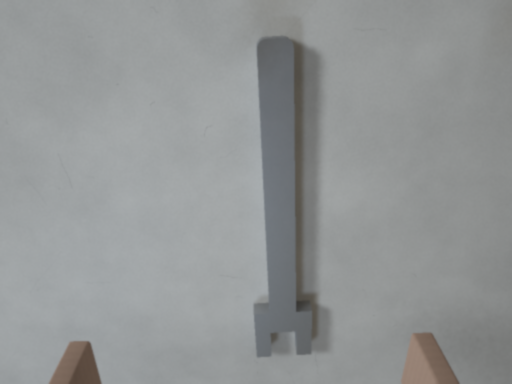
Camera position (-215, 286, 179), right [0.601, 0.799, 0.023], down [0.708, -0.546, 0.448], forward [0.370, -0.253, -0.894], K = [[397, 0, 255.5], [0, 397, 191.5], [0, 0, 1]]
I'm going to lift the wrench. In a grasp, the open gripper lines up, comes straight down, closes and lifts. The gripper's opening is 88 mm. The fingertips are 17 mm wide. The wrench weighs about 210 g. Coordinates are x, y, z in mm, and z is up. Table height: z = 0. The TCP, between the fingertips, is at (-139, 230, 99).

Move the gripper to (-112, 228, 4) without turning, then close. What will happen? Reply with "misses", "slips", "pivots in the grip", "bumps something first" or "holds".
holds

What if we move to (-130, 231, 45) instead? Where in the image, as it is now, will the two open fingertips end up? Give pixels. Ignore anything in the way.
(160, 266) and (372, 261)

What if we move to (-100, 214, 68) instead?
(169, 369) and (388, 364)

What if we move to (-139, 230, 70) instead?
(125, 294) and (375, 289)

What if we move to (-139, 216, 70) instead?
(98, 313) and (343, 307)

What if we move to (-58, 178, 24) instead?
(186, 372) and (341, 368)
